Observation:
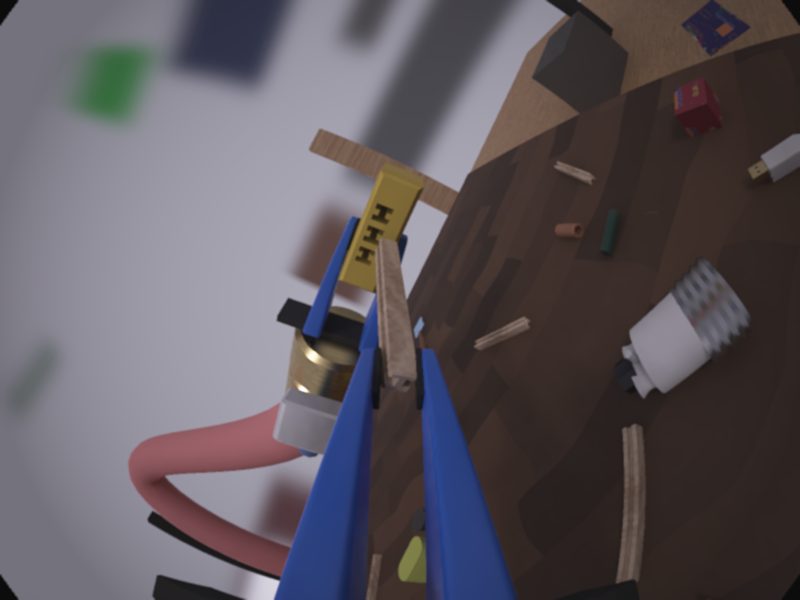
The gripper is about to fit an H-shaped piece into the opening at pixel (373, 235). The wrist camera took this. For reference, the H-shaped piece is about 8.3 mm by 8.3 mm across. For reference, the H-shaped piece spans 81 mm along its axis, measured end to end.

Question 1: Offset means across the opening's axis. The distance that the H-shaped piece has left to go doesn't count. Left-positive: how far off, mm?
-7.2 mm
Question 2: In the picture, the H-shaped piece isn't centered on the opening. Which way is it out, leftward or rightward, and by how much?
Rightward, 7.2 mm
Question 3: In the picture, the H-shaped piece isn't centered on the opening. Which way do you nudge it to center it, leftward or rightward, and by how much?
Leftward, 7.2 mm
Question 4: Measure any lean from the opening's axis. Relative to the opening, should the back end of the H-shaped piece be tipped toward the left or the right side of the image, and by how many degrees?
Toward the left side, 8 degrees
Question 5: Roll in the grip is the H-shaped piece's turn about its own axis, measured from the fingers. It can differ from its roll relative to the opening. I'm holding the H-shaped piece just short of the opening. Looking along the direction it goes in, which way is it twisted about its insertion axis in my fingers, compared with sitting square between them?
Clockwise
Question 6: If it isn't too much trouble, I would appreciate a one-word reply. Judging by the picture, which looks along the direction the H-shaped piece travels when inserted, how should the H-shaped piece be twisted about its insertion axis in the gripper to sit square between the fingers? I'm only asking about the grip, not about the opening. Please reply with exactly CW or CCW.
CCW
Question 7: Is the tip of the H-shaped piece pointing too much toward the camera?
Yes
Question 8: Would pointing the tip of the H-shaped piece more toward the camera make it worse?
Yes
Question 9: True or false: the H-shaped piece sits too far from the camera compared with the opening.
True
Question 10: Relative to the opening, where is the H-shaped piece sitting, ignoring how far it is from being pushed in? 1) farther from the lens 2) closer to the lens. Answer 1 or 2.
1
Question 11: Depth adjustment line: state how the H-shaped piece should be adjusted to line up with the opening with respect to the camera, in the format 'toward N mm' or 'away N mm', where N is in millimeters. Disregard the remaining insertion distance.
toward 3.0 mm
